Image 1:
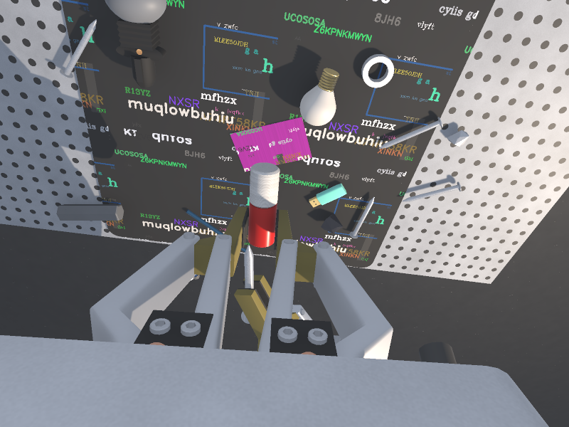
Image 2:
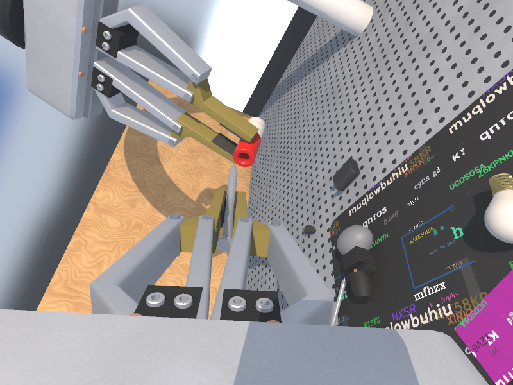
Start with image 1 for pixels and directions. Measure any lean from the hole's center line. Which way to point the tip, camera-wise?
Away from the camera.
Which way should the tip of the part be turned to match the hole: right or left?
Right
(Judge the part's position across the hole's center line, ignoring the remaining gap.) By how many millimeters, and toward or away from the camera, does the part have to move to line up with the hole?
3.5 mm away from the camera.
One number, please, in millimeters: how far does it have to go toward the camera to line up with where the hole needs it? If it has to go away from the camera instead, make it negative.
-3.5 mm
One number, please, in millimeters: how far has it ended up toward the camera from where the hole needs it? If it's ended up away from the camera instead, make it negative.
+3.5 mm
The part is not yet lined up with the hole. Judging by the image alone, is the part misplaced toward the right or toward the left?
Toward the left
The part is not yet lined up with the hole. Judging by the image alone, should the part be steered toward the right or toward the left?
Toward the right
